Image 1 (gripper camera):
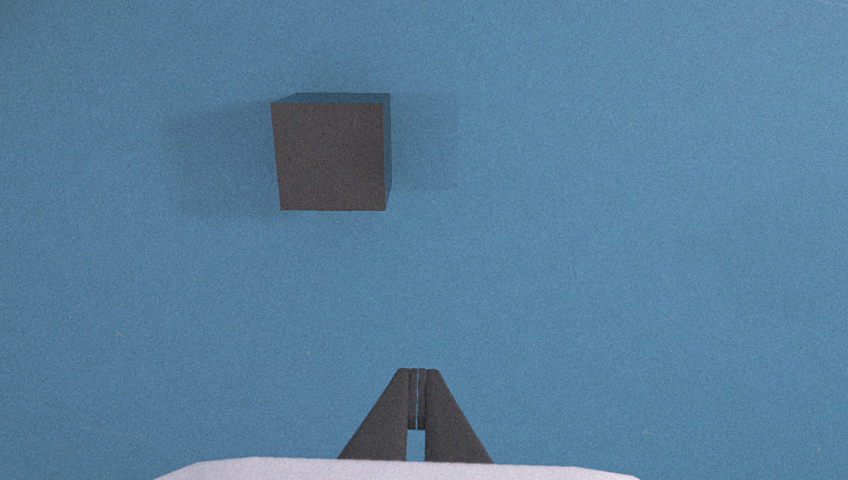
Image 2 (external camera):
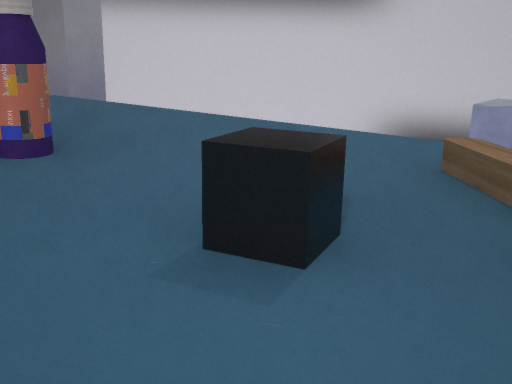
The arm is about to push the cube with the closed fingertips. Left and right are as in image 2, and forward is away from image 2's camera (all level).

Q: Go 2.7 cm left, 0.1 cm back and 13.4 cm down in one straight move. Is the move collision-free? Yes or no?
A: Yes
